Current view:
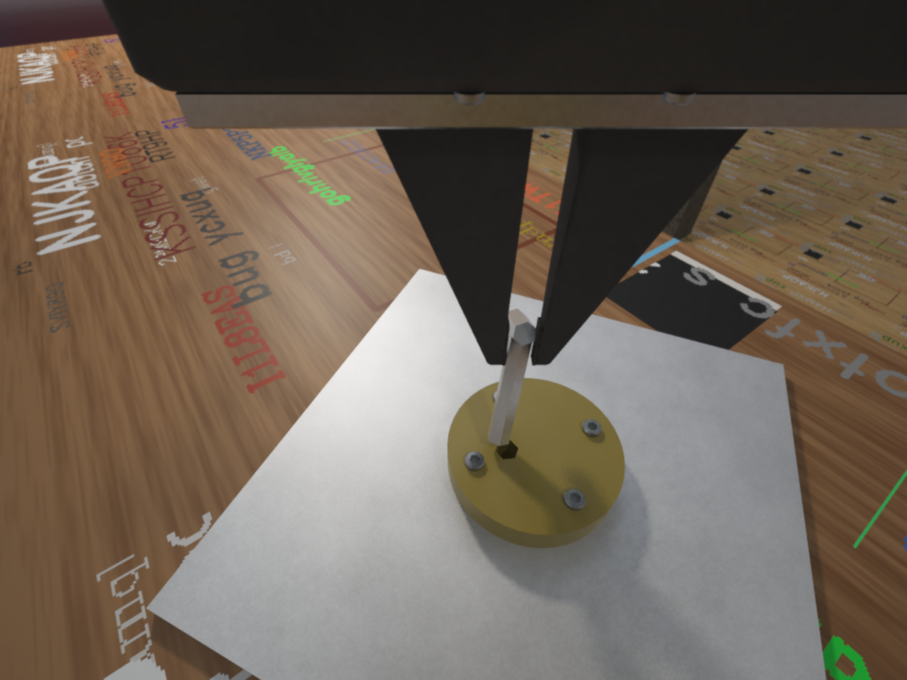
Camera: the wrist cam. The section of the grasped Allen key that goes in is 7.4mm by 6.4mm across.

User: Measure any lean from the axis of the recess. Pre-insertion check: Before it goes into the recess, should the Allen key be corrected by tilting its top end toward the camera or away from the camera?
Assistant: Its top end should be tilted 30° toward the camera.

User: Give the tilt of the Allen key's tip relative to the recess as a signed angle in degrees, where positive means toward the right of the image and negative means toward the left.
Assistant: -4°

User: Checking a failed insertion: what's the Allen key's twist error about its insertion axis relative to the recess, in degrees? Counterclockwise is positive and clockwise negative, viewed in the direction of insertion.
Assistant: 23°

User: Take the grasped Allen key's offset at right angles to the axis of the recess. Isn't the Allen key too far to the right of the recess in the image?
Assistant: No
